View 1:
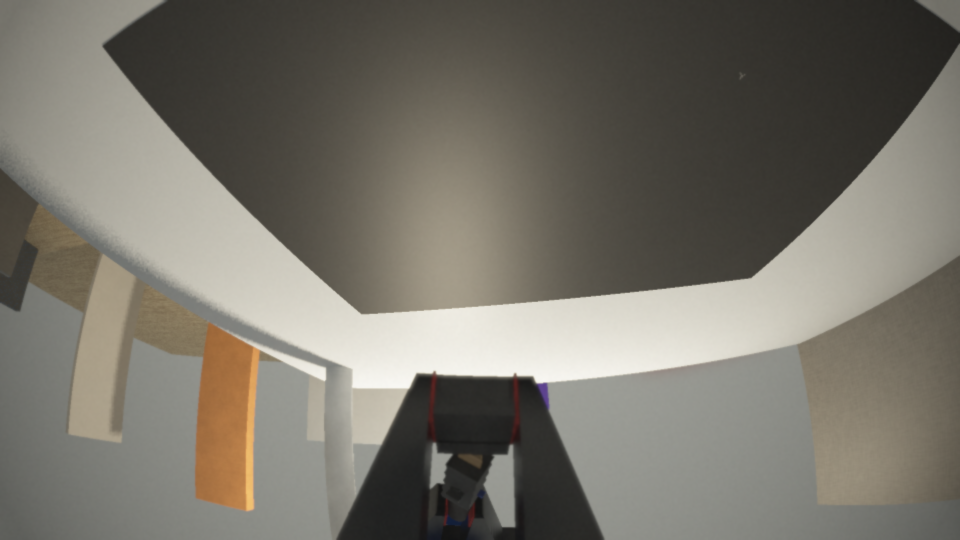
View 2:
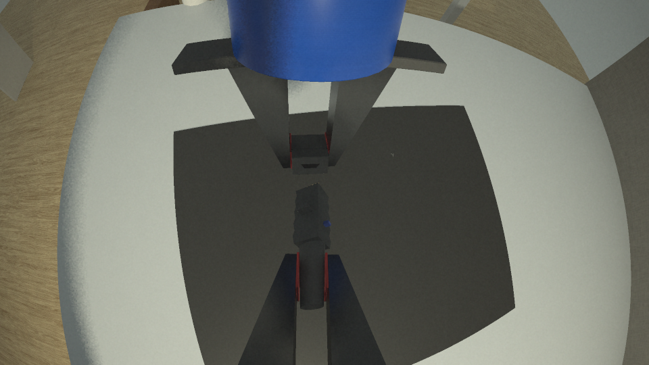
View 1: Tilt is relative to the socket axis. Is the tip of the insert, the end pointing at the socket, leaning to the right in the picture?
Yes
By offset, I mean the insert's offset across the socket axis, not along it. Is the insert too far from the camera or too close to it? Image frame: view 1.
Too far from the camera, by 2 mm.
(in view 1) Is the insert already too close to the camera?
No
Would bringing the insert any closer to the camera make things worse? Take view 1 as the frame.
No
